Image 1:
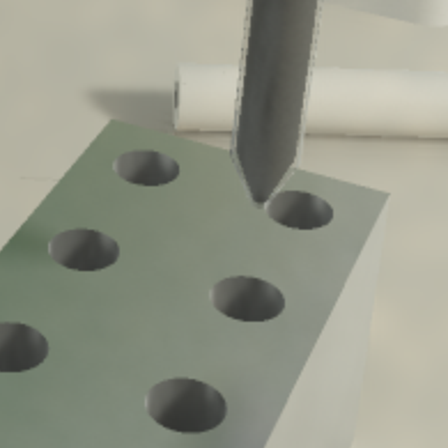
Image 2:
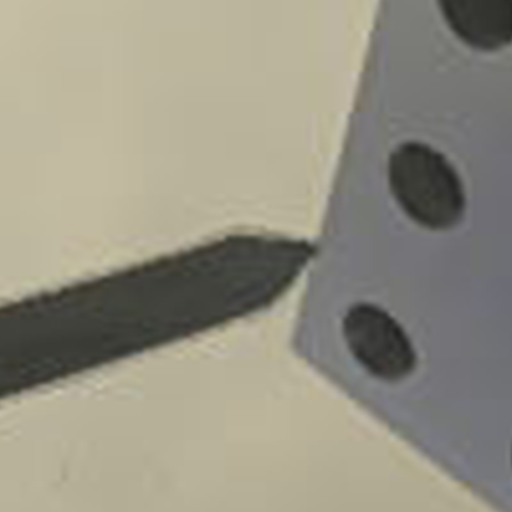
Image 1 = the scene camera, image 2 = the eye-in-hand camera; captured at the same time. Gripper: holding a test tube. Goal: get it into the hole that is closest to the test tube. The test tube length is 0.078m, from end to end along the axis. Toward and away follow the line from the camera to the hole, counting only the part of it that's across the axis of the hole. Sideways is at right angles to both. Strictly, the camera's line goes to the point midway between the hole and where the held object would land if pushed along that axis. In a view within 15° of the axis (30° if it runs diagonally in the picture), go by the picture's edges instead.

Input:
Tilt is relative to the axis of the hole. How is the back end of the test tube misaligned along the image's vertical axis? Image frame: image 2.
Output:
Tilted up
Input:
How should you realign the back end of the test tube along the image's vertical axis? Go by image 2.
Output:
Tilt it down
